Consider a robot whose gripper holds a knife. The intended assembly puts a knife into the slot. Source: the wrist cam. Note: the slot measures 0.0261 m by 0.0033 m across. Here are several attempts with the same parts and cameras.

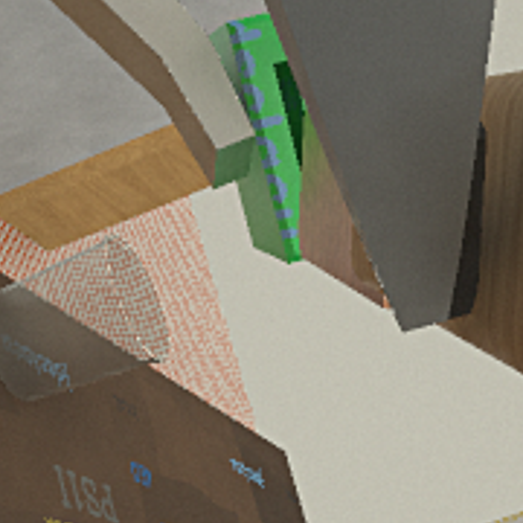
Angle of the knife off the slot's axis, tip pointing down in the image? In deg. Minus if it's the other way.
-1

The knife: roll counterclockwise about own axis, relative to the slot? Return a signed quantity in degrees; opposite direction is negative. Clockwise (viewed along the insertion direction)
-18

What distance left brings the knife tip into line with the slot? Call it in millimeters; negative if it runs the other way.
-3.1

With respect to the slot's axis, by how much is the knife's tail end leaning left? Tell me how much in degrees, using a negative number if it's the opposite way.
+2
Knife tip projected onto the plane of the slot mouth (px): (284, 173)

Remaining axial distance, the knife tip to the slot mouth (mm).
Hard to tell from nearly end-on: about 9 to 33 mm. A side view would settle it.

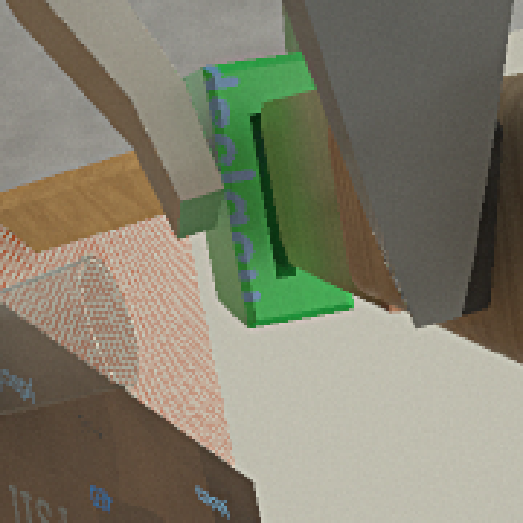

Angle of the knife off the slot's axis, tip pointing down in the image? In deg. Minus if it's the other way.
0

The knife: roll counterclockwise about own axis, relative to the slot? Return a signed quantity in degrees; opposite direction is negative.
0

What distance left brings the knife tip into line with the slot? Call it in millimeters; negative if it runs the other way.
-0.2

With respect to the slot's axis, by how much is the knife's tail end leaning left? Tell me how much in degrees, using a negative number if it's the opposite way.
0
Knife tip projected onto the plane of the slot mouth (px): (271, 182)

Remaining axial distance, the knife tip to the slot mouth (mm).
Hard to tell from nearly end-on: about 0 to 15 mm. A side view would settle it.

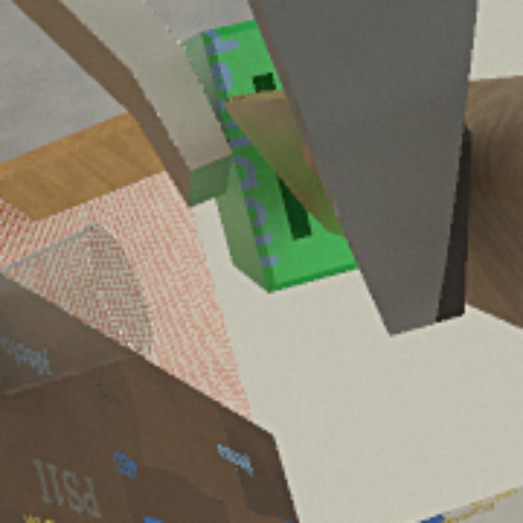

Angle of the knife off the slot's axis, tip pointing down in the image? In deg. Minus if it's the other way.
0

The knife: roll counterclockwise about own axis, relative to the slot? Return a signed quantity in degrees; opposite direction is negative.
+25

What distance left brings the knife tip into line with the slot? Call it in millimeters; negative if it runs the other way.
-1.9

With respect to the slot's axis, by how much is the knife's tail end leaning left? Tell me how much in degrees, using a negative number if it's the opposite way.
0
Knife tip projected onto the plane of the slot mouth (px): (270, 162)

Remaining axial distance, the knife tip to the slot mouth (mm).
Hard to tell from nearly end-on: about 0 to 14 mm. A side view would settle it.

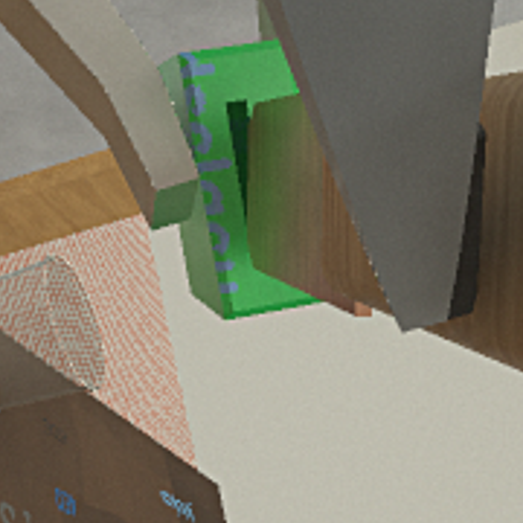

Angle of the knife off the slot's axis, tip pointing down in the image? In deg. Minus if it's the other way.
0

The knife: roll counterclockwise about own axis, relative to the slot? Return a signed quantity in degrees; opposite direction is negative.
-10

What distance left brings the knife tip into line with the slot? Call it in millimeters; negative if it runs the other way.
0.0

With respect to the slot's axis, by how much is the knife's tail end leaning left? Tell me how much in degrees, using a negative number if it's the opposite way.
0
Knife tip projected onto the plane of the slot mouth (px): (250, 185)

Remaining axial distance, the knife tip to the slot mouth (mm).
Hard to tell from nearly end-on: about 0 to 13 mm. A side view would settle it.

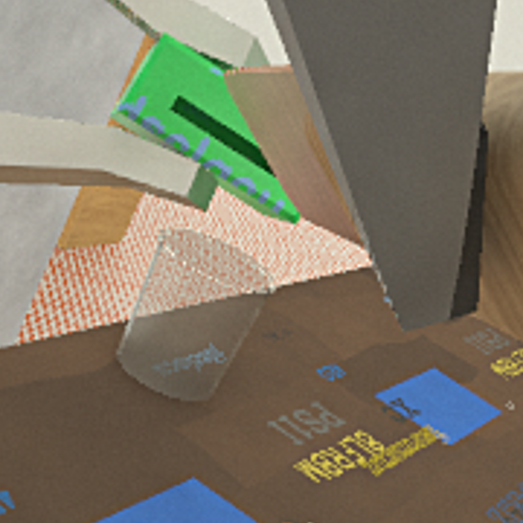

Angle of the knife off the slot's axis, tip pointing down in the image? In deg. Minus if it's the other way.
-3

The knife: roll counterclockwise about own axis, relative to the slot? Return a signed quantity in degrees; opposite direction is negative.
-28

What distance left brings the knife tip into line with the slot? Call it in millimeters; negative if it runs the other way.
-3.0

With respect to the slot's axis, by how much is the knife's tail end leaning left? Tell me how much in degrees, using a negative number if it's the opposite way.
-1
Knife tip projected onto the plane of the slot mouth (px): (216, 144)

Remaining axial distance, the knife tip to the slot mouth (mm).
Hard to tell from nearly end-on: about 48 to 77 mm. A side view would settle it.

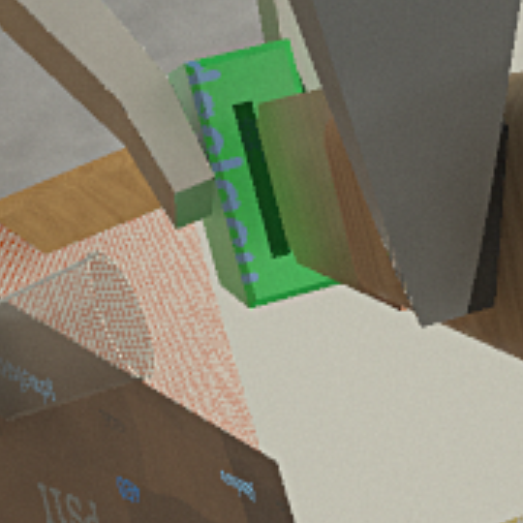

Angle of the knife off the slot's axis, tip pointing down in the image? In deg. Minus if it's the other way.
0

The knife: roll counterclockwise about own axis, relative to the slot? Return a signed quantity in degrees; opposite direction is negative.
0

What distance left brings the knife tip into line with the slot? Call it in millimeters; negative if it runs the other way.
0.0

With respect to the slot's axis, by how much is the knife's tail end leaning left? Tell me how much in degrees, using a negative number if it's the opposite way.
0
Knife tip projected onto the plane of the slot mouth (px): (262, 180)

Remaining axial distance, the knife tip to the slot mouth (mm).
Hard to tell from nearly end-on: about 3 to 27 mm. A side view would settle it.

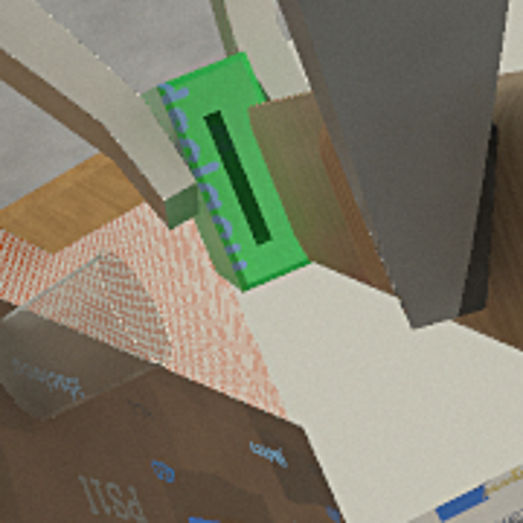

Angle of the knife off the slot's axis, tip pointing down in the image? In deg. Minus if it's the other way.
0

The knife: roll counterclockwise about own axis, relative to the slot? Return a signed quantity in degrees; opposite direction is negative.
0

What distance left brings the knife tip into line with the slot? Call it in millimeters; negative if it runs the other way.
-0.2

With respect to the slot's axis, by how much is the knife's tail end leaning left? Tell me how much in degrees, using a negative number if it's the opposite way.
0
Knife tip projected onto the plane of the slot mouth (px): (237, 176)

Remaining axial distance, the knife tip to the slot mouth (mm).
Hard to tell from nearly end-on: about 33 to 60 mm. A side view would settle it.

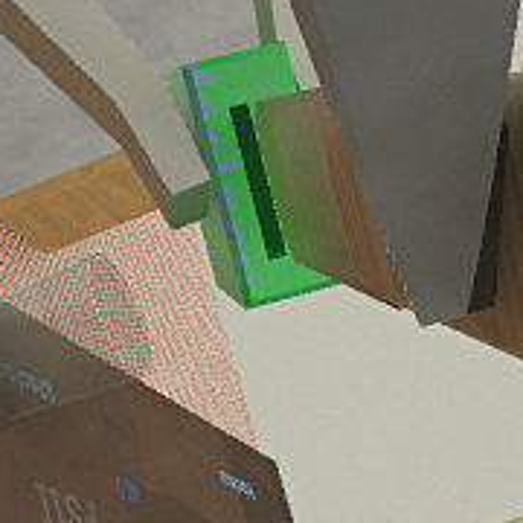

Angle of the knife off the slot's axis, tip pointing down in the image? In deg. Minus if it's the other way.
0

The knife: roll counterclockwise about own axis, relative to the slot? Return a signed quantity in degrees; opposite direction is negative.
0

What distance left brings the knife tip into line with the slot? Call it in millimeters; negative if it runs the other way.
0.0

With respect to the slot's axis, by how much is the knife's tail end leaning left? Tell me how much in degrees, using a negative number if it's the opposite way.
0
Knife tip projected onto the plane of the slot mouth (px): (258, 178)

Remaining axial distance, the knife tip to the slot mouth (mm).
Hard to tell from nearly end-on: about 4 to 28 mm. A side view would settle it.
